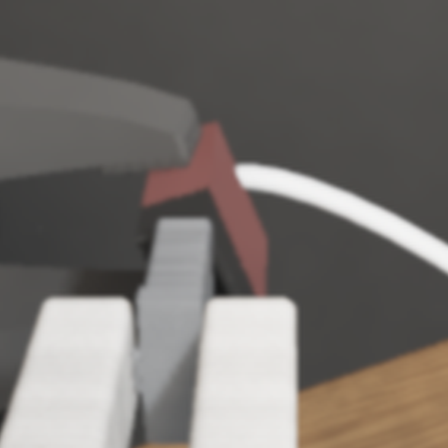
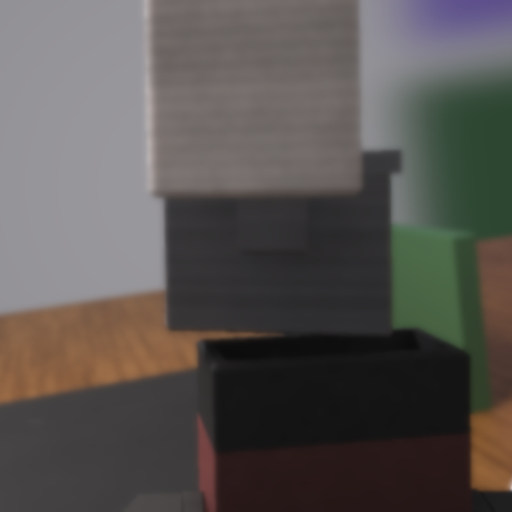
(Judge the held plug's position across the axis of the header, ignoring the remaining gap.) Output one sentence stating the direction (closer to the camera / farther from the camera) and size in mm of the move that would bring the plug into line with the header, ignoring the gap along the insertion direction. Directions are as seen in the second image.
Move it 1.3 mm farther from the camera.
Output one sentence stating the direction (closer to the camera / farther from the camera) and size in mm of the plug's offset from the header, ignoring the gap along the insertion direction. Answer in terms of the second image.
The plug is 1.3 mm closer to the camera.
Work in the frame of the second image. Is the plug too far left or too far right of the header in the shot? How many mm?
Left, 4.4 mm
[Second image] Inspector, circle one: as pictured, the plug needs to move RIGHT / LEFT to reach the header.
Right
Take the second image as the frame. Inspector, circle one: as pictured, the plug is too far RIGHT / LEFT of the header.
Left
